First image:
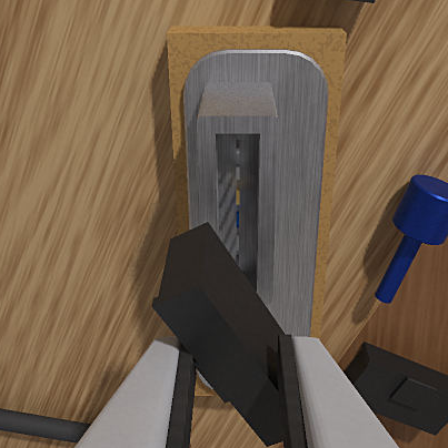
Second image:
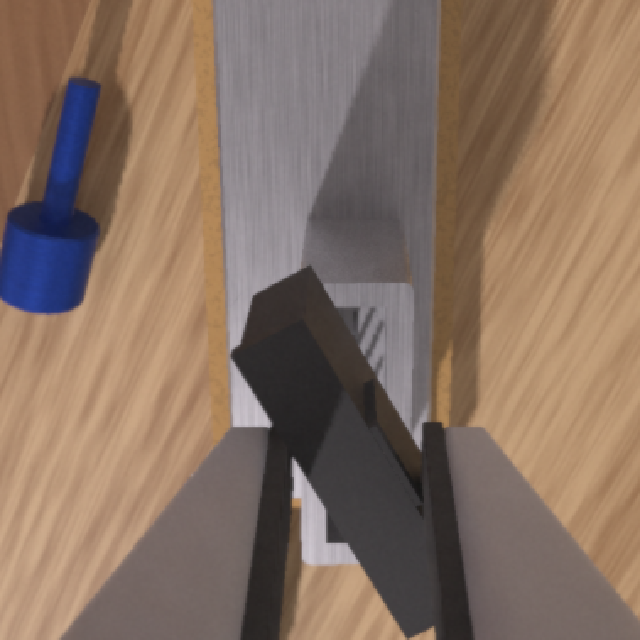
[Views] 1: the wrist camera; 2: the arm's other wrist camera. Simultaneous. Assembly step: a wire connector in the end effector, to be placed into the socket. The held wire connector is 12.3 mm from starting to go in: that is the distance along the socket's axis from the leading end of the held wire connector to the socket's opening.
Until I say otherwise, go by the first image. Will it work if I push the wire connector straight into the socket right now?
No. Tilt the wire connector's tail end 4° to the near side, pivoting on its leading end. Roll it 29° clockwise, as seen from its tail end. Shift the wire connector 12 mm to the near side. Then guide it straight in.
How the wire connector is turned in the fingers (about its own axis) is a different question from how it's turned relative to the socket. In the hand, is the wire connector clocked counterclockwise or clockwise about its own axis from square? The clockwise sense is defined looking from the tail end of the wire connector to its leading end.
counterclockwise
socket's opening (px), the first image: (237, 218)
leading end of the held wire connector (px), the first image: (237, 298)
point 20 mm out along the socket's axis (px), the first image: (237, 271)
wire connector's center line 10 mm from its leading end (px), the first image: (237, 333)
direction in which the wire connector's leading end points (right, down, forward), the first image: [0.01, -0.48, 0.88]
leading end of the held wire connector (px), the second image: (355, 401)
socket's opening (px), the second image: (355, 430)
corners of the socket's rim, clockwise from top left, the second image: (323, 307), (387, 307), (385, 543), (326, 543)
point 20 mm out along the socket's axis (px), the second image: (356, 517)
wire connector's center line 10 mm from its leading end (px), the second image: (356, 440)
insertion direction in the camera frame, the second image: [-0.01, -0.28, 0.96]
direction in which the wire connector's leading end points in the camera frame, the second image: [-0.01, -0.22, 0.98]
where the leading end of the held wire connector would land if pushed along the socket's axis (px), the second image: (354, 356)
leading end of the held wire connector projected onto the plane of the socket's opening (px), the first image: (238, 264)
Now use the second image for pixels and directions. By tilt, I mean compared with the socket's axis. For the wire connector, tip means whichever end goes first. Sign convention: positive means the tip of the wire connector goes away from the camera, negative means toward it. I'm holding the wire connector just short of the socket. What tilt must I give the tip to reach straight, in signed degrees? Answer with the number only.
-4
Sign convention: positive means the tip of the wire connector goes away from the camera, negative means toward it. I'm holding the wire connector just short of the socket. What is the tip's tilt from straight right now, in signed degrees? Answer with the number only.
4
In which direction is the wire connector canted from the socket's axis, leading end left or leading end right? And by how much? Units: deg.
0°
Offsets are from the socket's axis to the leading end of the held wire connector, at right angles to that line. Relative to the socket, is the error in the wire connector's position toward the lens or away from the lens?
Toward the lens
